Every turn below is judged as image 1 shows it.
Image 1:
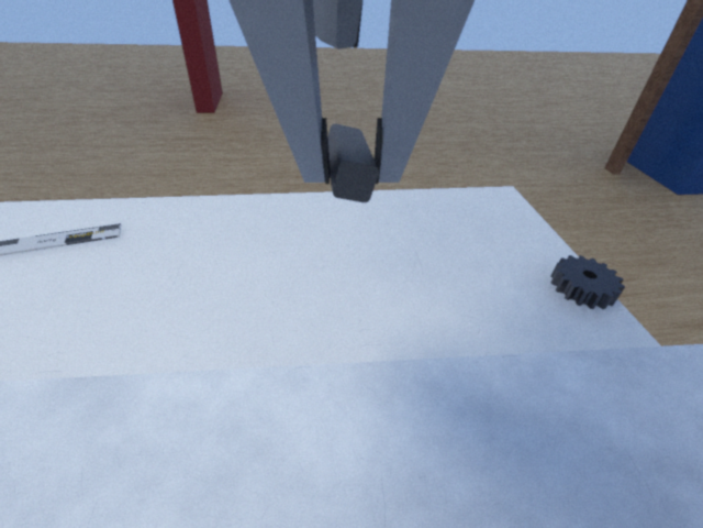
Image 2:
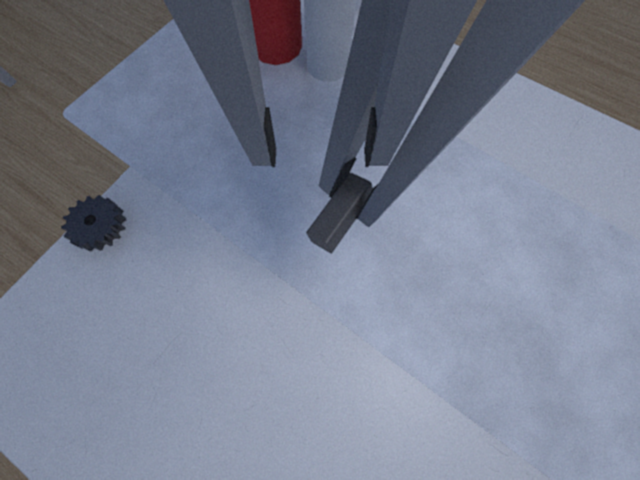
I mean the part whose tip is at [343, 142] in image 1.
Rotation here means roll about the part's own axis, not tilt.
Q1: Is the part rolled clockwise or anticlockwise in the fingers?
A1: Clockwise
